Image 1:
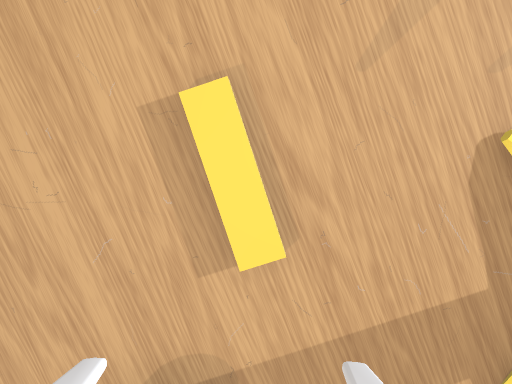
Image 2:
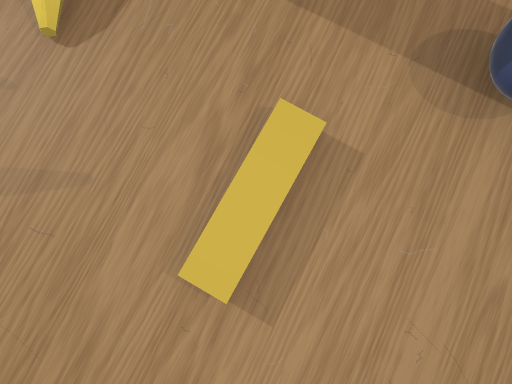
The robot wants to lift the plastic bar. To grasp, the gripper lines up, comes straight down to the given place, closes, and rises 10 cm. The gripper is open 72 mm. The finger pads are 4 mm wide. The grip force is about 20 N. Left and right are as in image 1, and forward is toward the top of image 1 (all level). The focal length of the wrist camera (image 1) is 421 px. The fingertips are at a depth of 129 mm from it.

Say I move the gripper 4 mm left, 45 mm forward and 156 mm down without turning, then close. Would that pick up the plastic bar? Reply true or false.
true

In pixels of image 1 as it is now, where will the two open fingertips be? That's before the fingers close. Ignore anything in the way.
[182, 171] and [291, 172]

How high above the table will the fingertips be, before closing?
8 mm
